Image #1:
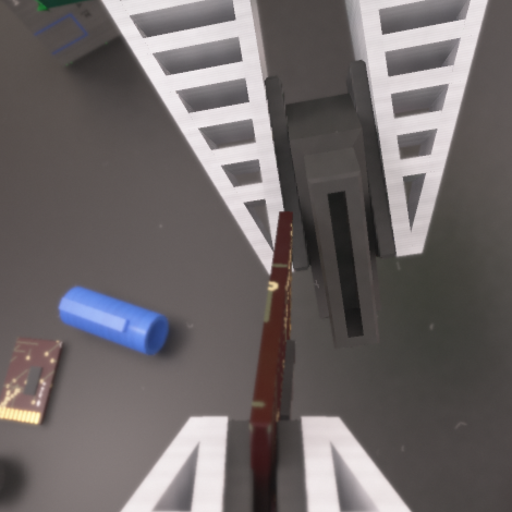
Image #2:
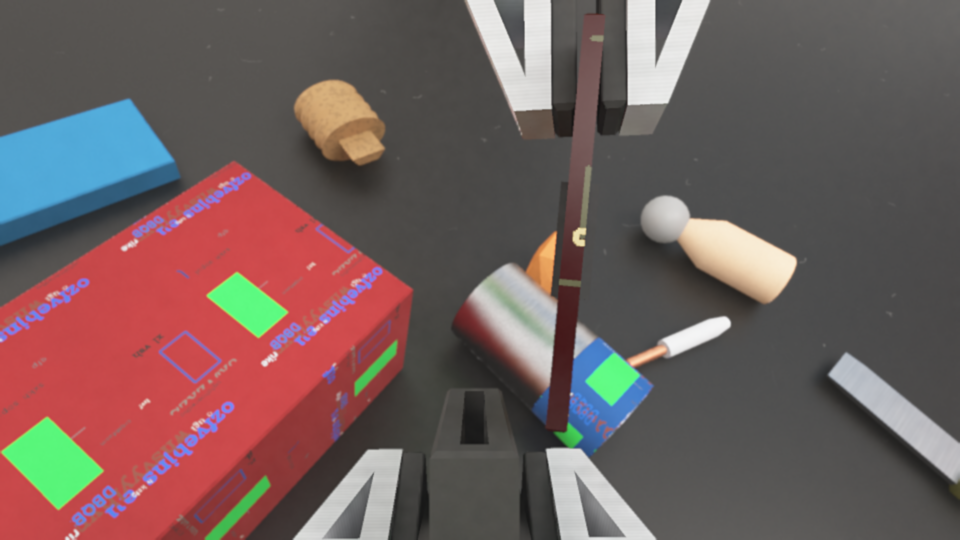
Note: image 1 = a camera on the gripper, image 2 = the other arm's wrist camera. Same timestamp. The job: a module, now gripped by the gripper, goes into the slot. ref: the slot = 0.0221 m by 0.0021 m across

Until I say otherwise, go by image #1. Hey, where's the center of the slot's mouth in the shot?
[346, 269]
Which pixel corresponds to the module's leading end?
[285, 284]
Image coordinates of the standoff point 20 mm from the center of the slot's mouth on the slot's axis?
[370, 386]
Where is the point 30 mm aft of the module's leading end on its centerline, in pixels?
[263, 494]
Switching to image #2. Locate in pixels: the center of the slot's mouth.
[474, 412]
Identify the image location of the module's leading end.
[559, 406]
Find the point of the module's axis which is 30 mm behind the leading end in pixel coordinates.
[589, 86]
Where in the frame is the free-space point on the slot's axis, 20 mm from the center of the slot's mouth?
[474, 193]
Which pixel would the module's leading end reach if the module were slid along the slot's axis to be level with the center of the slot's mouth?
[559, 410]
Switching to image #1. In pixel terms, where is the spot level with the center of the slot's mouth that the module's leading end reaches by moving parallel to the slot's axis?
[285, 282]
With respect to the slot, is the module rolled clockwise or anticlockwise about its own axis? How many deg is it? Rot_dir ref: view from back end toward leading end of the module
Clockwise, 10°
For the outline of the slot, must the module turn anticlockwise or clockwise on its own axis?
Anticlockwise
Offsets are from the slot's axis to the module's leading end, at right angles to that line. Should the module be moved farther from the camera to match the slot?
No
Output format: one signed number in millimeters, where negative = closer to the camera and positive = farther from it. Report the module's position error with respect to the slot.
0.8
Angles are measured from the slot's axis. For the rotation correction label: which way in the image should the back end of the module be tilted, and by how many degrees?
Right, 6°
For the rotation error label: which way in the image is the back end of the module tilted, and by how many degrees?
Left, 6°
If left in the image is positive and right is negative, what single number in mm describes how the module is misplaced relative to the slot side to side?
+7.8 mm
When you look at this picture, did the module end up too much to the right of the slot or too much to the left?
left
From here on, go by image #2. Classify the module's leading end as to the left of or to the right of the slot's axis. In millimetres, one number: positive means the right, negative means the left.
7.8
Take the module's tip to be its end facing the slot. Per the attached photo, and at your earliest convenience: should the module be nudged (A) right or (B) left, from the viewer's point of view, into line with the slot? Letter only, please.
B
